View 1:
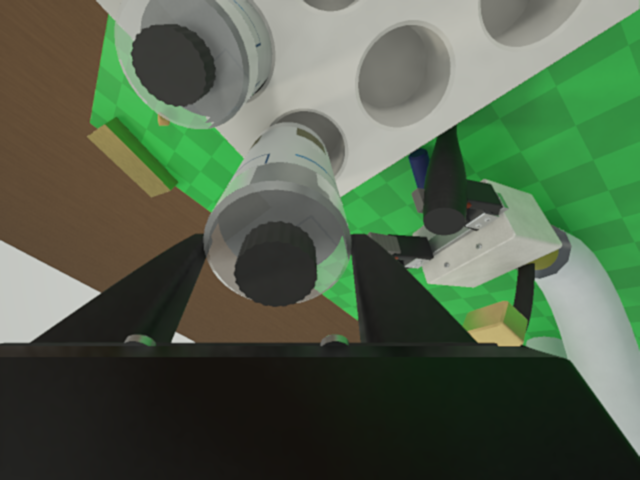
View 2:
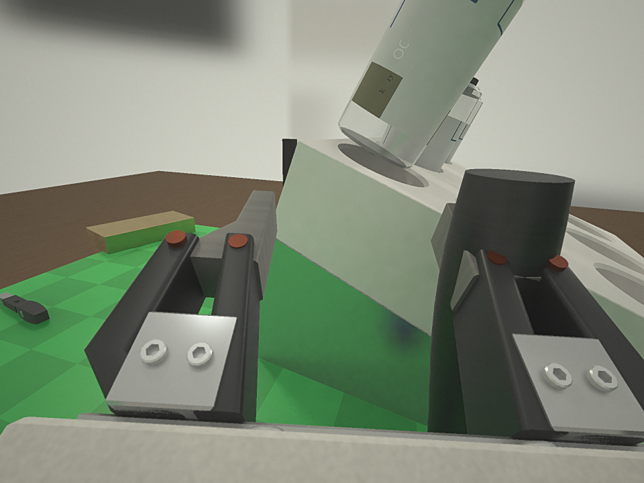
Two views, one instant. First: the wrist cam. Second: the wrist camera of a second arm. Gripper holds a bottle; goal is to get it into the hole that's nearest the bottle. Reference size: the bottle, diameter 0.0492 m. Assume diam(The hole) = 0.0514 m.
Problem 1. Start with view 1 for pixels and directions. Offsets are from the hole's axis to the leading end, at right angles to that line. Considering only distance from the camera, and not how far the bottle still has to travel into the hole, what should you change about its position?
Move it closer to the camera

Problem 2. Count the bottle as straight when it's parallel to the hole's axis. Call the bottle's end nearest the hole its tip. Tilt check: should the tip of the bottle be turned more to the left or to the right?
right

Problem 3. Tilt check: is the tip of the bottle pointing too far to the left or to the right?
left

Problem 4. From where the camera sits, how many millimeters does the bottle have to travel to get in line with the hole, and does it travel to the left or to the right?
9 mm, to the right

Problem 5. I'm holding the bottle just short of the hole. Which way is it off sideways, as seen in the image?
Left.

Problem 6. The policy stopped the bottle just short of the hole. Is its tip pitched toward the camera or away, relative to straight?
Its tip is pitched away from the camera.

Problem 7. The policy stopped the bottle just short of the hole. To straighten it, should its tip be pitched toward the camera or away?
Its tip should be pitched toward the camera.

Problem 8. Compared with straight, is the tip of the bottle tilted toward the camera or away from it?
The tip is tilted 7.3° away from the camera.
